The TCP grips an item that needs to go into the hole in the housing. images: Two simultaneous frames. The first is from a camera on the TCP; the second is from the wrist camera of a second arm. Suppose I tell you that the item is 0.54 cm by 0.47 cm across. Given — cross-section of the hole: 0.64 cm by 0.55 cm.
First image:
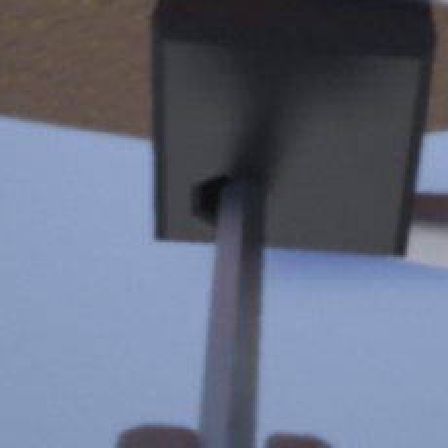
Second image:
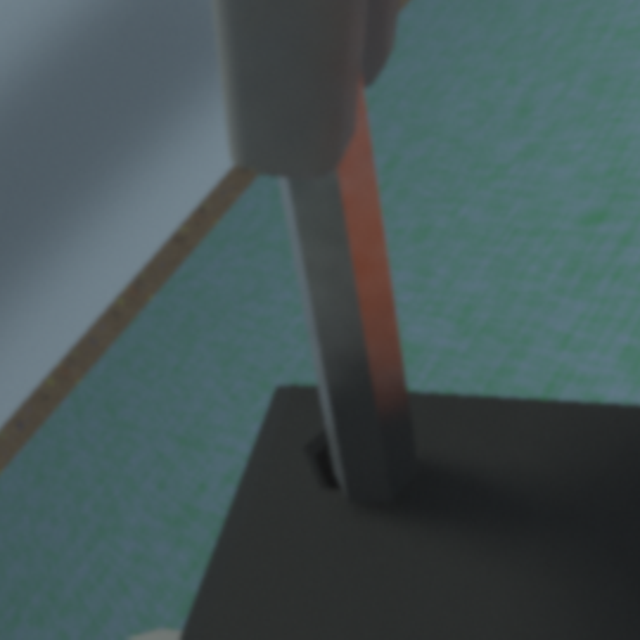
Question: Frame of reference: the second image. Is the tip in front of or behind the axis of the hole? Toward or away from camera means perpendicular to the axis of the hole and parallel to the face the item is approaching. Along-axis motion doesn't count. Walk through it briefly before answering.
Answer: The second image: tip at [377, 475], hole at [361, 451]
The first image: tip at [244, 195], hole at [221, 201]
Let g be the gap along the axis, d the offset away from the second image's camera, and s the offset to the right in the second image
s ≈ 1.0 mm
In the second image it looks -1.5 mm out along the axis: 0.73 g + 0.68 d - 0.01 s = -1.5
In the first image it looks 2.2 mm across the axis (right is positive): -0.95 d - 0.3 s = 2.2
Solving: g = 0.4 mm, d = -2.6 mm
Final answer: in front
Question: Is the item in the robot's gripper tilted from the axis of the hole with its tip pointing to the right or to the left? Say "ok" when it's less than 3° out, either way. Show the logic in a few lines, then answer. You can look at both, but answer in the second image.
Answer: Tip at [377, 475]
20 mm back along its center line: [333, 214]
If it were straight, that would be at [380, 203]
The difference has a component of 46.6 px to the left
At about 18.03 px/mm, that's 46.6 / 18.03 = 2.6 mm
Its tail end leans asin(2.6 / 20) = 7° that way, so its tip points to the right
Final answer: right
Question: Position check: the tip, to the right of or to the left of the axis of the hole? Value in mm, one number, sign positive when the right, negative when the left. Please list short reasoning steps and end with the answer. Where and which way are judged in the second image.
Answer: Tip at [377, 475], hole at [361, 451]
Gap along the axis ≈ 0.4 mm
Pushed straight in, it lands at [377, 480]
Its miss has a component of 16.3 px to the right
Scale that way ≈ 15.6 px/mm
Offset = 16.3 / 15.6 = 1.0 mm
Final answer: 1.0
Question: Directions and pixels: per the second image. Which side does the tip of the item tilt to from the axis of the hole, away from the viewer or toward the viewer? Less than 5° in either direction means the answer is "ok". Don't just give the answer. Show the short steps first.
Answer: If it were straight, the item would be seen about 46° from end-on
It's seen about 44° from end-on
Its tail end leans 46 - 44 = 2° toward the viewer, so its tip points away from the viewer
Final answer: ok
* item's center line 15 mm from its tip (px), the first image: [235, 319]
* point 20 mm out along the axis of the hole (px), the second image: [362, 187]
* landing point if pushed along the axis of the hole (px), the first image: [244, 192]
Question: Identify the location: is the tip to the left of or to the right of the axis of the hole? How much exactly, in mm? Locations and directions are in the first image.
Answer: 2.2 mm right
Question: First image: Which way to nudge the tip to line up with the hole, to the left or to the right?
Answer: left
